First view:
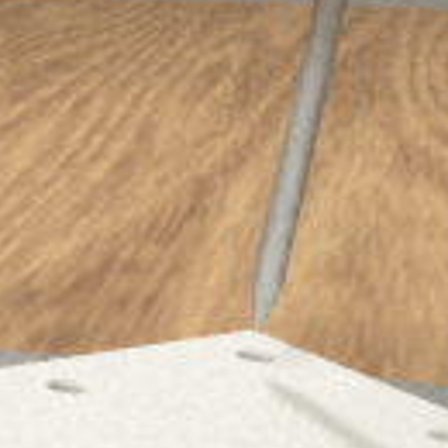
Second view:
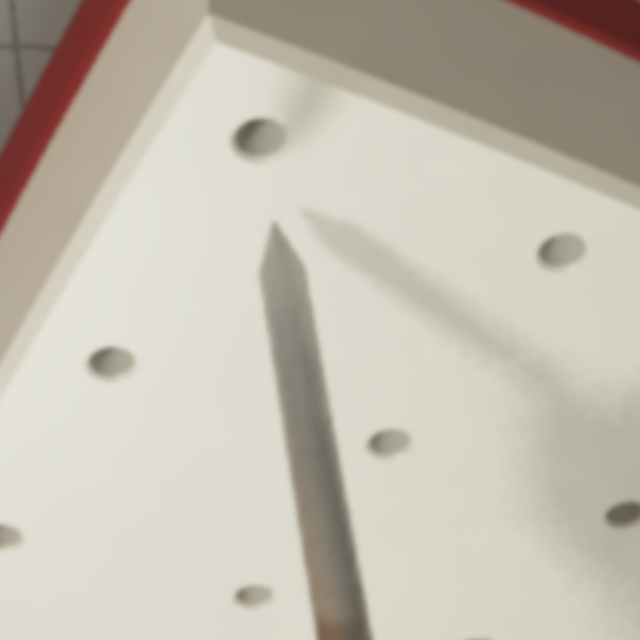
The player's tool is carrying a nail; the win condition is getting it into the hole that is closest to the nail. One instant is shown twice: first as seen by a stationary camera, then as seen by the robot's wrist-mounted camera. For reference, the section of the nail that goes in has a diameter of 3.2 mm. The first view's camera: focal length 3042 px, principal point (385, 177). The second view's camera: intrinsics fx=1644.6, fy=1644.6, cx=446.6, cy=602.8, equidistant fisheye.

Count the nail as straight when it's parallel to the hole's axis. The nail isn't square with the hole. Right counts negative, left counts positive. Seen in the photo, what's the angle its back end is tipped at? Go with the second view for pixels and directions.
-3.9°
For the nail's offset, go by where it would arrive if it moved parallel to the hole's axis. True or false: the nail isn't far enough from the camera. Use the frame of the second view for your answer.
False
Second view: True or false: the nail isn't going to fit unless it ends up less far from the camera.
True
